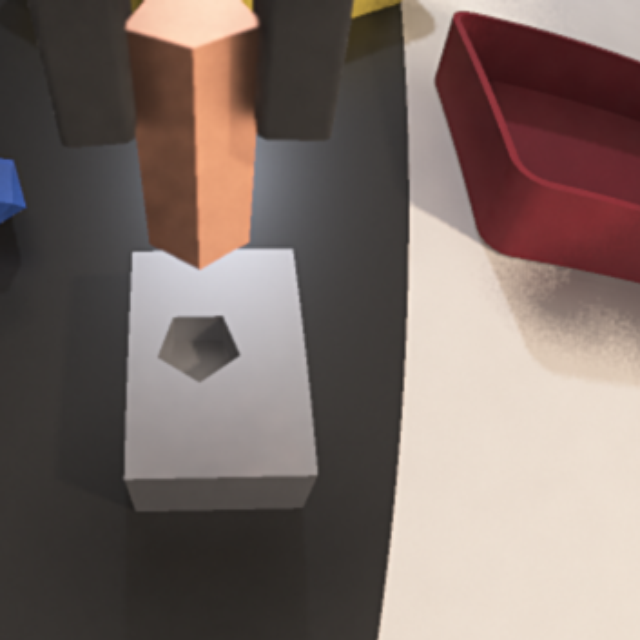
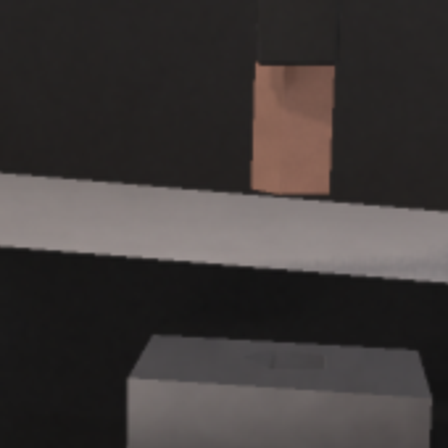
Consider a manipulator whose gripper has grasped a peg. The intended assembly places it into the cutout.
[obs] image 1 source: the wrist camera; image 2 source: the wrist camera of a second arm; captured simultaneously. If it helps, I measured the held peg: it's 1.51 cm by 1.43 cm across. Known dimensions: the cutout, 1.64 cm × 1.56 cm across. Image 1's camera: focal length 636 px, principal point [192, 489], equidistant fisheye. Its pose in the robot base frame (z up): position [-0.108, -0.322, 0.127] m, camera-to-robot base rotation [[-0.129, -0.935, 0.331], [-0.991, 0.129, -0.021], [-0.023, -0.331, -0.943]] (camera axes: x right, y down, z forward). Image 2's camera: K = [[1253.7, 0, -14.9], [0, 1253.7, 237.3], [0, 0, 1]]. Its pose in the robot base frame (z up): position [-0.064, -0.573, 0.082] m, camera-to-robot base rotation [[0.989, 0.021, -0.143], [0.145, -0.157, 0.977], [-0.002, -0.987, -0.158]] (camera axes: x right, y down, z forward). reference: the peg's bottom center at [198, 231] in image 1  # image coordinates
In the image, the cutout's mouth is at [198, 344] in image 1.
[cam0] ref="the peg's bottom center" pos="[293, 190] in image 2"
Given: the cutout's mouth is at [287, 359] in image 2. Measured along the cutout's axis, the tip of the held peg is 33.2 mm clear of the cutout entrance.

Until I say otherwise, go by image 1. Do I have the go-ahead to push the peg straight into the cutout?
Yes. It's lined up and straight, so slide it straight in.
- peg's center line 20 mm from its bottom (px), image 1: [195, 131]
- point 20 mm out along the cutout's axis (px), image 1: [197, 283]
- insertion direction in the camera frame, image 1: [0.02, 0.33, 0.94]
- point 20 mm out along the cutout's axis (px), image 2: [291, 258]
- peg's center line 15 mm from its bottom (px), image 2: [296, 110]
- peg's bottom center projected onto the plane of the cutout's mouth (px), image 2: [287, 360]
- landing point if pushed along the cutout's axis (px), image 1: [201, 344]
